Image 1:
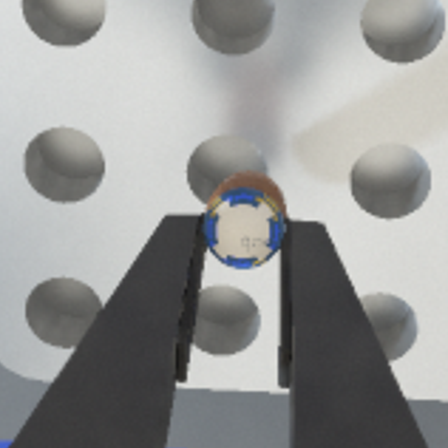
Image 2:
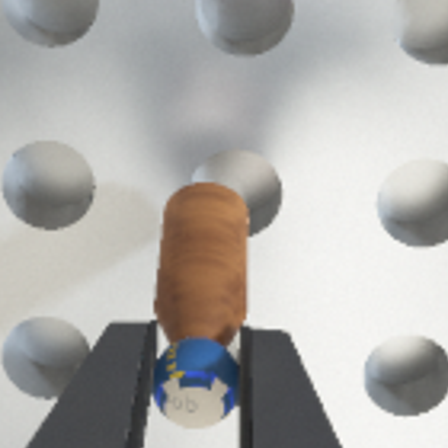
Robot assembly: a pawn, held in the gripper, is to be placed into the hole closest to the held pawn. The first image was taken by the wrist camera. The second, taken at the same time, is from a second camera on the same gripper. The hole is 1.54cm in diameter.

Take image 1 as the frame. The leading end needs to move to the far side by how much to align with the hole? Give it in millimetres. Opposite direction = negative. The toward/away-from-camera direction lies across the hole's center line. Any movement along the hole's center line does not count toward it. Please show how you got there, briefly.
Image 1: leading end at (248, 207), hole at (227, 173)
Image 2: leading end at (206, 214), hole at (235, 194)
Let g be the gap along the axis, d the offset away from image 1's camera, and s the offset to the right in image 1
s ≈ 4.5 mm
In image 1 it looks 5.5 mm out along the axis: 0.37 g + 0.93 d - 0.03 s = 5.5
In image 2 it looks 3.2 mm out along the axis: 0.3 g - 0.95 d - 0.08 s = 3.2
Solving: g = 13.7 mm, d = 0.6 mm
So: -0.6
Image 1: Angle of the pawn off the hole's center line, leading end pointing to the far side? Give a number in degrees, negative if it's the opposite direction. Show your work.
Leading end at (248, 207)
30 mm back along its center line: (244, 224)
If it were straight, that would be at (242, 286)
The difference has a component of 58.0 px to the near side
At about 6.13 px/mm, that's 58.0 / 6.13 = 9.5 mm
Its tail end leans asin(9.5 / 30) = 18° that way, so its leading end points to the far side
So: 18
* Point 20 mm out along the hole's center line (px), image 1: (221, 216)
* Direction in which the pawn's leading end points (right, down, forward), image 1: [0.01, 0.06, 1.00]
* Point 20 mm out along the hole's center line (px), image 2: (235, 235)
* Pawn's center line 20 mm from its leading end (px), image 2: (201, 301)
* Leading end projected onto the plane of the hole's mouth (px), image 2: (208, 188)
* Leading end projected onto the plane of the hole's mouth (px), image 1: (250, 178)
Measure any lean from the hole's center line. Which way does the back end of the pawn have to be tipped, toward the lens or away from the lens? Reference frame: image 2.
Toward the lens
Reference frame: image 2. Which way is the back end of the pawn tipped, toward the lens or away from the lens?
Away from the lens
